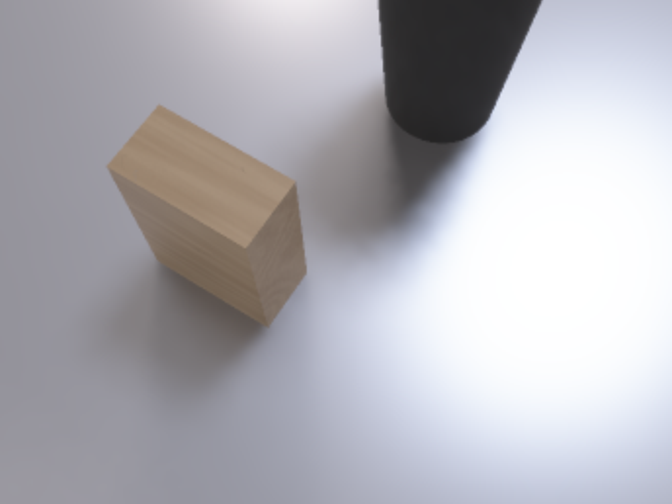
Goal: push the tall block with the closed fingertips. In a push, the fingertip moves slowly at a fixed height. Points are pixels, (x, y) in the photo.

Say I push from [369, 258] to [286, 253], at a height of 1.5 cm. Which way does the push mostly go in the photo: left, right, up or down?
left

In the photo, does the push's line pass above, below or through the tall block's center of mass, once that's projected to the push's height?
Through it

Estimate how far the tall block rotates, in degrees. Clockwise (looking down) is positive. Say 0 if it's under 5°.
0
